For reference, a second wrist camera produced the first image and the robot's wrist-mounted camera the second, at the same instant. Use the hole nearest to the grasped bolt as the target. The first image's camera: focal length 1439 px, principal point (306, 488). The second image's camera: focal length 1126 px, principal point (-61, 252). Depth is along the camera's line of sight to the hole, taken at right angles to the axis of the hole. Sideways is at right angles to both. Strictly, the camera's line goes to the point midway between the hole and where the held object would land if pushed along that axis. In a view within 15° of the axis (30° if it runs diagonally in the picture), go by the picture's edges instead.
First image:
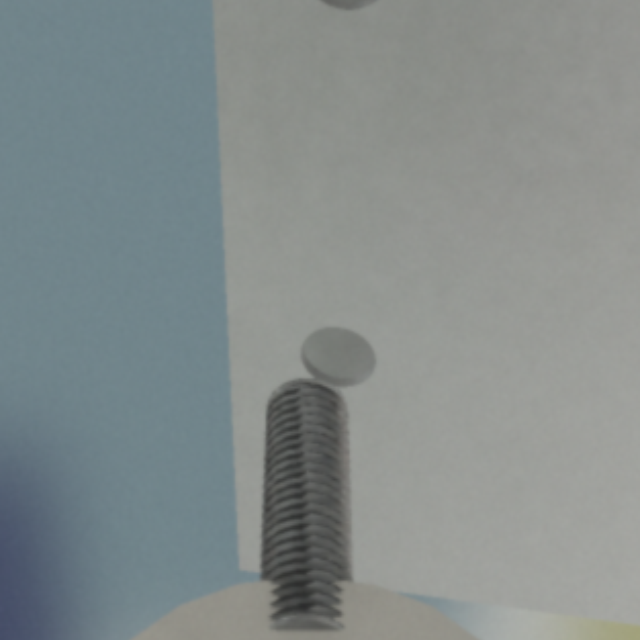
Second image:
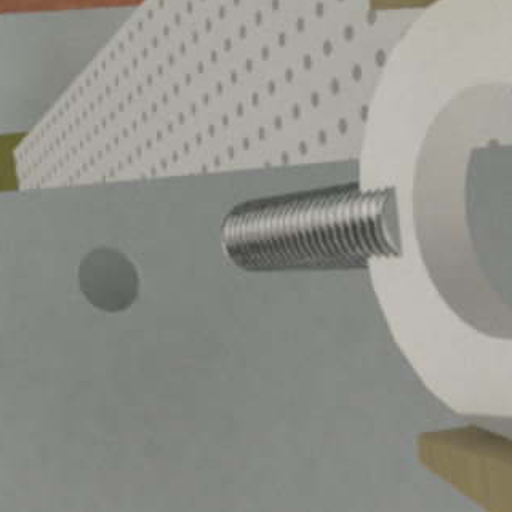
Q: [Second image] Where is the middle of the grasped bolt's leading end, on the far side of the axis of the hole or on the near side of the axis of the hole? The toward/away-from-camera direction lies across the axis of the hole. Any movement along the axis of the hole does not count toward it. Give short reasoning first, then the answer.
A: The second image: tip at (252, 236), hole at (110, 278)
The first image: tip at (307, 407), hole at (338, 357)
Let g be the gap along the axis, d the offset away from the second image's camera, and s the offset downward in the second image
s ≈ 3.7 mm
In the second image it looks 15.4 mm out along the axis: 0.37 g + 0.93 d - 0.03 s = 15.4
In the first image it looks 5.4 mm out along the axis: 0.64 g - 0.65 d - 0.41 s = 5.4
Solving: g = 19.8 mm, d = 8.8 mm
=> Far side
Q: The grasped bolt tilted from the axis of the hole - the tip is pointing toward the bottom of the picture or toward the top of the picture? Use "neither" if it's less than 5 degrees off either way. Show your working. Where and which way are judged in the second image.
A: Tip at (252, 236)
30 mm back along its center line: (425, 218)
If it were straight, that would be at (411, 154)
The difference has a component of 63.2 px toward the bottom of the picture
At about 12.26 px/mm, that's 63.2 / 12.26 = 5.2 mm
Its back end leans asin(5.2 / 30) = 10° that way, so its tip points toward the top of the picture
=> Up
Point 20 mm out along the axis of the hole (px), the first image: (304, 482)
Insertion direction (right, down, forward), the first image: [0.18, -0.69, 0.70]
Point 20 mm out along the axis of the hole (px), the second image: (169, 242)
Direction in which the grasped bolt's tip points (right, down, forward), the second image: [-0.20, 0.04, 0.98]
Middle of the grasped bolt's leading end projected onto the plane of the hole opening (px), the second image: (183, 272)
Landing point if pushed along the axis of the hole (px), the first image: (341, 286)
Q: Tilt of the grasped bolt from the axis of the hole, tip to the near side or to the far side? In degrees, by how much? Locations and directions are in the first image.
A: Far side, 3 degrees
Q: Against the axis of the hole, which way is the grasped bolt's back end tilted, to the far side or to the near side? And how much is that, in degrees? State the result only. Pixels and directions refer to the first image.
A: Near side, 3 degrees
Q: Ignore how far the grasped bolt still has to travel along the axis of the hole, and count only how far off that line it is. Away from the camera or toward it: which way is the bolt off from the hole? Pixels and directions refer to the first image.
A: toward
